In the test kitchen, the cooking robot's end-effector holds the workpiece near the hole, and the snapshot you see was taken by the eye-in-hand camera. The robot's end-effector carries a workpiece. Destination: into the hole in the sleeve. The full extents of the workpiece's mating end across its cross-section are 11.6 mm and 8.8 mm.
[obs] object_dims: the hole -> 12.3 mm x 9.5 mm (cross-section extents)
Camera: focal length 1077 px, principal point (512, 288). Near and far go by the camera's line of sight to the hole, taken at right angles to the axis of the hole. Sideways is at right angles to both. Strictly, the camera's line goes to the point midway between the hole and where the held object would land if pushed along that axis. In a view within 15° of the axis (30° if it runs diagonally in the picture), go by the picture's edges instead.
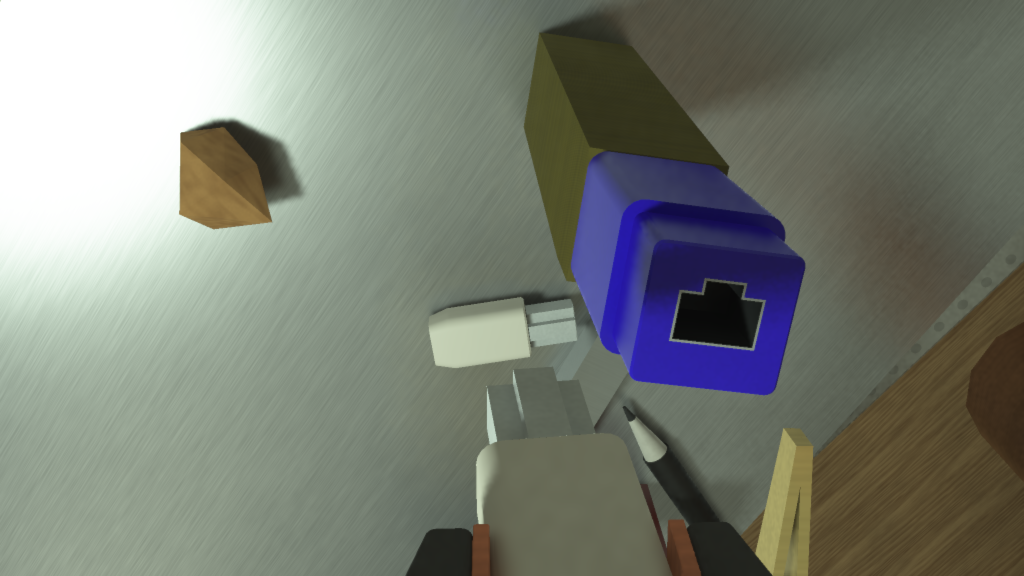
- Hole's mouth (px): (717, 320)
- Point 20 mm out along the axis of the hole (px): (756, 374)
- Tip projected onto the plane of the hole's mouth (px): (518, 341)
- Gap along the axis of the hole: 21.3 mm
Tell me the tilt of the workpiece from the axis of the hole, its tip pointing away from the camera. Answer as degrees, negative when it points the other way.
-11
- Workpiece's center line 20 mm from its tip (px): (557, 507)
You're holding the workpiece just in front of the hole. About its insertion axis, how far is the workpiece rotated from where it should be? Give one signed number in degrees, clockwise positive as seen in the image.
-9°
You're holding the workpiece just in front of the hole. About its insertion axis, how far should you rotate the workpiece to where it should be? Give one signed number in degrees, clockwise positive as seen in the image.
+9°
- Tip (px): (532, 403)
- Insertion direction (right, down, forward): [-0.07, -0.32, 0.95]
